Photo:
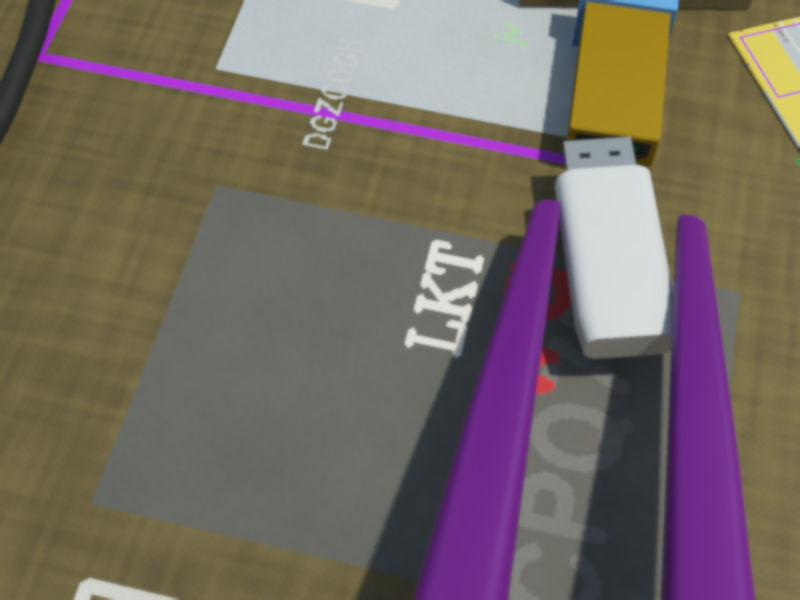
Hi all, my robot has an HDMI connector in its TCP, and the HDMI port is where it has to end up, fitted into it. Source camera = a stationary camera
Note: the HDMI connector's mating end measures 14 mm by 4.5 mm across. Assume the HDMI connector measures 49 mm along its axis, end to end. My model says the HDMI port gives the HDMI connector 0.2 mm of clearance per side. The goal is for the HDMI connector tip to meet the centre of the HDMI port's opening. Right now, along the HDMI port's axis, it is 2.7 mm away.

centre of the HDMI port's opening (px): [611, 148]
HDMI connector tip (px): [596, 145]
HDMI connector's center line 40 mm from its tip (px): [623, 306]
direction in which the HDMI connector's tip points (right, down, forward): [-0.05, -0.85, 0.53]
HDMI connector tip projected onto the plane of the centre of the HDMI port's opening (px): [597, 135]

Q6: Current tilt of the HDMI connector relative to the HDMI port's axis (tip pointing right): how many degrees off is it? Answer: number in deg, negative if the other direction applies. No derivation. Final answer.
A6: -13

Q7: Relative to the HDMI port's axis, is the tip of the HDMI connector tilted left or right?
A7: left

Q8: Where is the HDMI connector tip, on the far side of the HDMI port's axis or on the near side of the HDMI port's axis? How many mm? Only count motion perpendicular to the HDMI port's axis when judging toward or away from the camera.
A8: near side, 3.7 mm

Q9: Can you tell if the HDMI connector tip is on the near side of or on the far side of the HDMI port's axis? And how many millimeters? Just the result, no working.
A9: near side, 3.7 mm

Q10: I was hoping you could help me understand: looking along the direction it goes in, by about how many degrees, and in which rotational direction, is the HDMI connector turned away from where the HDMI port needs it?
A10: 4° counterclockwise

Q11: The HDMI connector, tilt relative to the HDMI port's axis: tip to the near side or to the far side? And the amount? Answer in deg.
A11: near side, 1 deg
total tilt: 13 deg
